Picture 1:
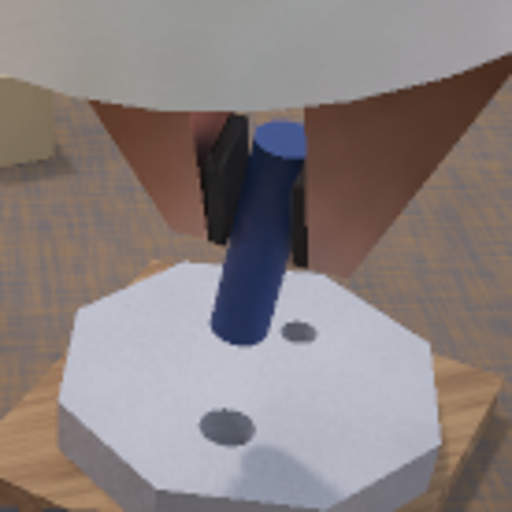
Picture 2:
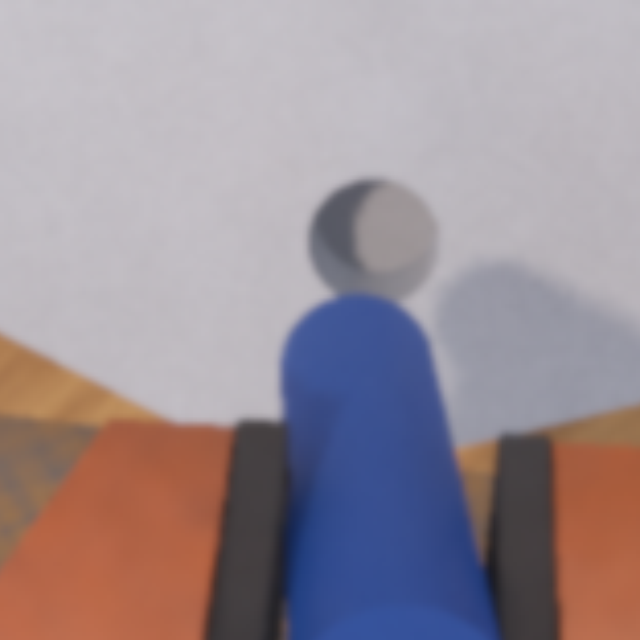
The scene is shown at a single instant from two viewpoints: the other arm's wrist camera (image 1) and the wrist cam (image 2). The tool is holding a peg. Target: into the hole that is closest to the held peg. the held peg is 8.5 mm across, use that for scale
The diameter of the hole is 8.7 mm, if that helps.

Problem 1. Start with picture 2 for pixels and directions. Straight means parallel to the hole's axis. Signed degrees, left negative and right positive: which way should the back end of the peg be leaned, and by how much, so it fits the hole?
-5°

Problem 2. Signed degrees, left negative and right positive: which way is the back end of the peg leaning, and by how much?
+5°
